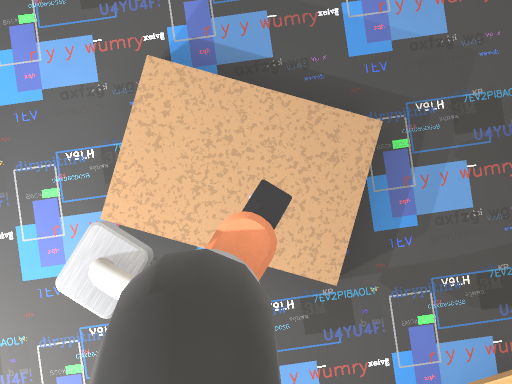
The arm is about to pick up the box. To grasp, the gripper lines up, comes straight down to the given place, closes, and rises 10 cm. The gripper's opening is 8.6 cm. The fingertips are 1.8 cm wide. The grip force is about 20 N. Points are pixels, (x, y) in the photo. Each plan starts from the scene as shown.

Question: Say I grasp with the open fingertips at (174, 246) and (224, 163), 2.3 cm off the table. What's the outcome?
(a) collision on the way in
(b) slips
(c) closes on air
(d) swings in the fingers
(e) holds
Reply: a

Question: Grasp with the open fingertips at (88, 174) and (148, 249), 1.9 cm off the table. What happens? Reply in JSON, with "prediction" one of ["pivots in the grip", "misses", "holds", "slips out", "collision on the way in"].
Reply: {"prediction": "slips out"}
